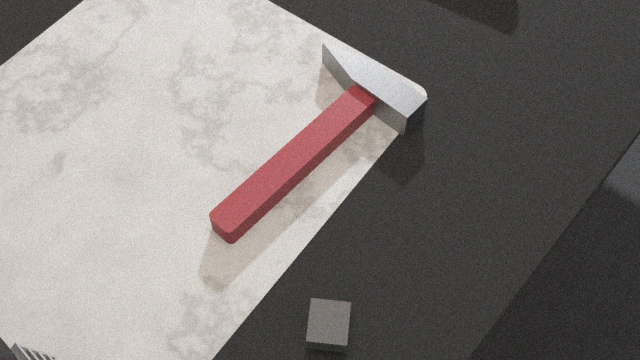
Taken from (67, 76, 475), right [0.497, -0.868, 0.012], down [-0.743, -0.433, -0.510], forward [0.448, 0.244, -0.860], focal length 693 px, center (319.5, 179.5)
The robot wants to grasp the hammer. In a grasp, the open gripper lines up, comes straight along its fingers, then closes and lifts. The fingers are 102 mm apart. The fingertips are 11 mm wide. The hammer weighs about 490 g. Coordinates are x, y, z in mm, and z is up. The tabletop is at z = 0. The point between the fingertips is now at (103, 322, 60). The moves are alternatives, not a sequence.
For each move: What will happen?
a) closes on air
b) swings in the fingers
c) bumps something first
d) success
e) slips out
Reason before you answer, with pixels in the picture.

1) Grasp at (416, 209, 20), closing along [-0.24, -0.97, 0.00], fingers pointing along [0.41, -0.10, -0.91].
Open fingertips: (338, 47) and (430, 114)
Their height above the table: 20 mm
Way in: a finger hits the hammer at (331, 47).
Answer: c

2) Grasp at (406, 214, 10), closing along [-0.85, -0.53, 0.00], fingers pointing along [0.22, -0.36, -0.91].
Open fingertips: (367, 46) and (376, 142)
Their height above the table: 10 mm
Way in: clear.
The fingers overlap it by 21 mm from their tips.
They meet a corner or a slope.
That's too steep for friction to hold.
Answer: e

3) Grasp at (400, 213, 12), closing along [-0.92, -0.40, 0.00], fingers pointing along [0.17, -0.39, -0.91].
Open fingertips: (364, 145) and (373, 49)
Their height above the table: 12 mm
Way in: clear.
The fingers overlap it by 18 mm from their tips.
They meet a corner or a slope.
That's too steep for friction to hold.
Answer: e

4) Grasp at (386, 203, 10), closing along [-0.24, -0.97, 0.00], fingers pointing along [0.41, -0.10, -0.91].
Open fingertips: (326, 80) and (418, 149)
Their height above the table: 10 mm
Way in: clear.
The fingers overlap it by 13 mm from their tips.
Width at the pads: 25 mm
Once gripped, the pads press on it about 5° from head-on.
Weight: about 490 g
Center of mass: (369, 96)
The pads can hold that.
Answer: d

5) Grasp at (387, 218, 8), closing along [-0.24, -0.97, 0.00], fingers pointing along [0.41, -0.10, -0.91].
Open fingertips: (312, 73) and (402, 142)
Their height above the table: 8 mm
Way in: clear.
The fingers overlap it by 16 mm from their tips.
Width at the pads: 23 mm
Once gripped, the pads press on it head-on.
Weight: about 490 g
Center of mass: (369, 96)
The pads can hold that.
Answer: d

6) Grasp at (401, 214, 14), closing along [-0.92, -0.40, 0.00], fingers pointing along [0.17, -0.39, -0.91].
Open fingertips: (364, 144) and (373, 47)
Their height above the table: 14 mm
Way in: clear.
The fingers overlap it by 17 mm from their tips.
They meet a corner or a slope.
That's too steep for friction to hold.
Answer: e
